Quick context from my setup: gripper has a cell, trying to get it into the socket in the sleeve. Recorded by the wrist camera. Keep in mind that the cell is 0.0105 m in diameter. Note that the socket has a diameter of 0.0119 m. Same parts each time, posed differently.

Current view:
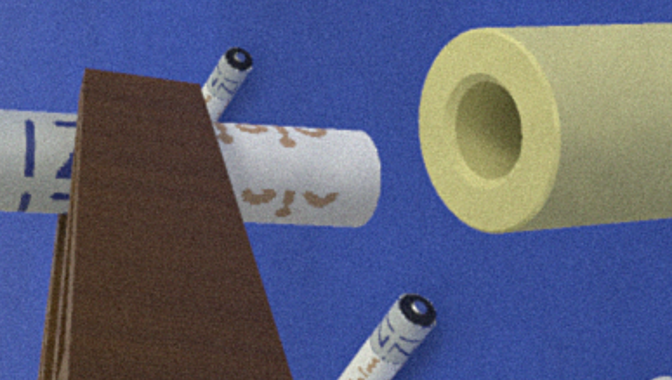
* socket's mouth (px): (480, 130)
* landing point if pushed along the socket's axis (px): (515, 168)

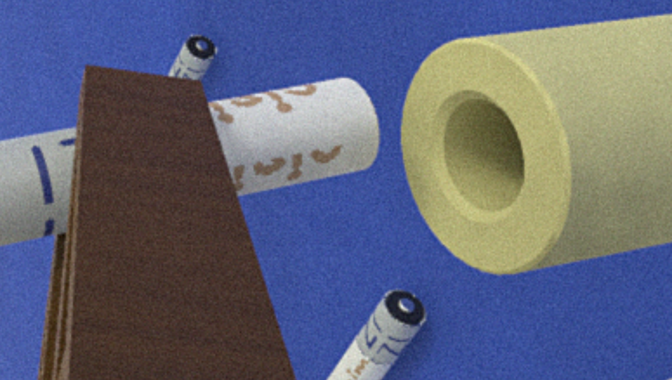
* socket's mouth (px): (474, 156)
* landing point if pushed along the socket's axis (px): (402, 116)

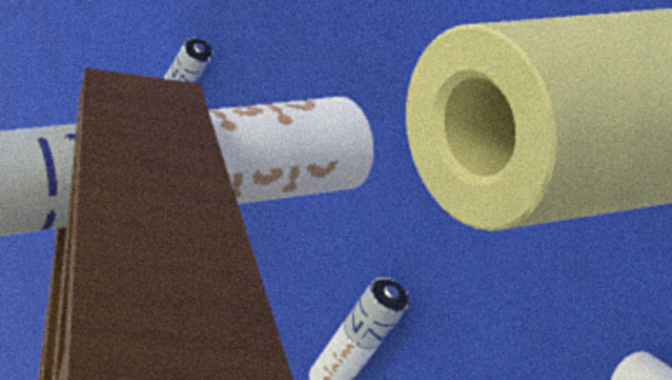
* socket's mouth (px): (471, 127)
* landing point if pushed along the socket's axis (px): (471, 127)

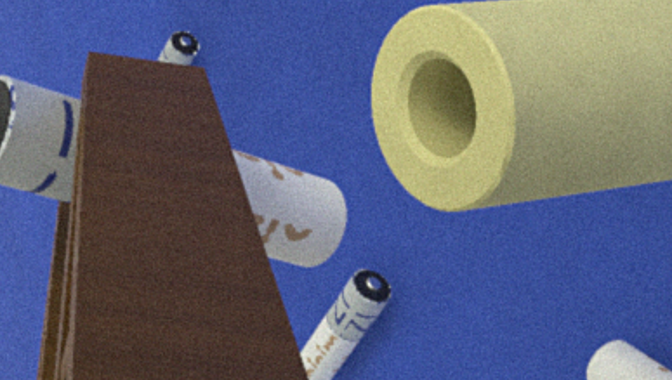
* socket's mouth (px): (434, 108)
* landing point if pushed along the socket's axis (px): (424, 207)

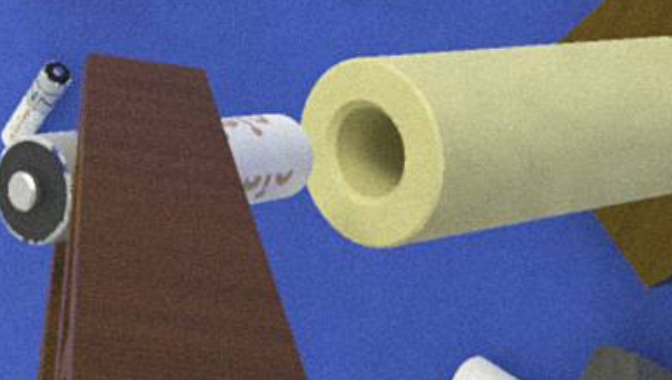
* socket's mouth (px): (363, 153)
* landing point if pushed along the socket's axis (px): (351, 146)

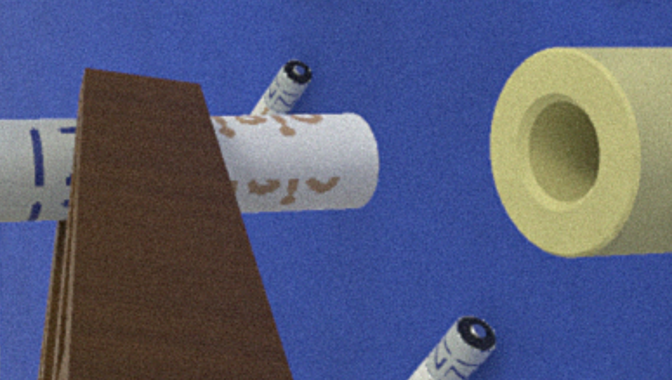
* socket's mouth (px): (555, 151)
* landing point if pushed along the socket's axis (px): (559, 155)

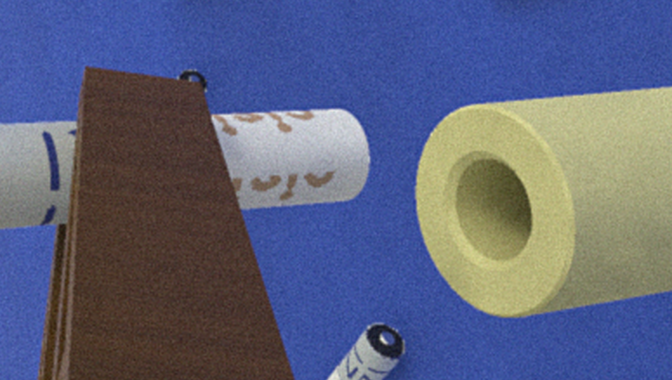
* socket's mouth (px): (485, 210)
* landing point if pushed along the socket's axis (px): (453, 143)

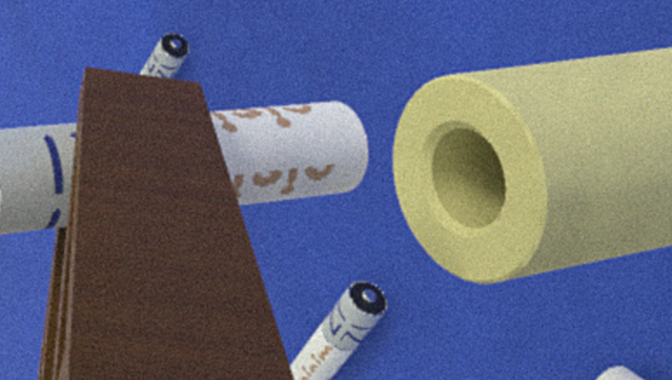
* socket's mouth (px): (460, 179)
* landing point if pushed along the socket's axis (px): (440, 132)
